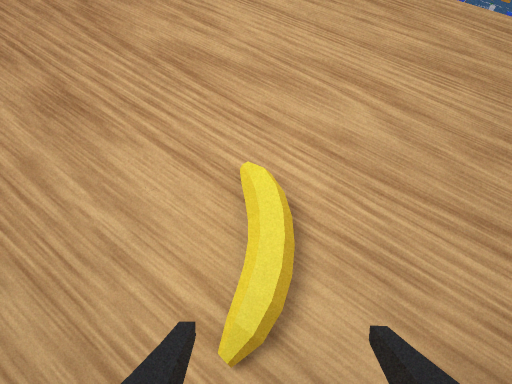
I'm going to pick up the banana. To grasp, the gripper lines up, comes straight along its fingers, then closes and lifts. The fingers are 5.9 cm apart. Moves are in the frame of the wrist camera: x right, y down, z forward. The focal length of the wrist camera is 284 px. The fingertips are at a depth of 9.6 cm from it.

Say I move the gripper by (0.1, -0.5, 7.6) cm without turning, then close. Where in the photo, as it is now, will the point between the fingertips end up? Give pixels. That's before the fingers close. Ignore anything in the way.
(271, 261)

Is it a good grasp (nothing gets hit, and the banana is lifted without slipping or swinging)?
Yes.

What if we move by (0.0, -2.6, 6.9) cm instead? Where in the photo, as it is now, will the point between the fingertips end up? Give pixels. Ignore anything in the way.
(271, 227)

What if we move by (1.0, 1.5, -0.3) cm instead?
(313, 379)

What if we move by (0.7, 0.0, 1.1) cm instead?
(297, 316)

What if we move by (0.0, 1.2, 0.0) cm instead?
(282, 367)
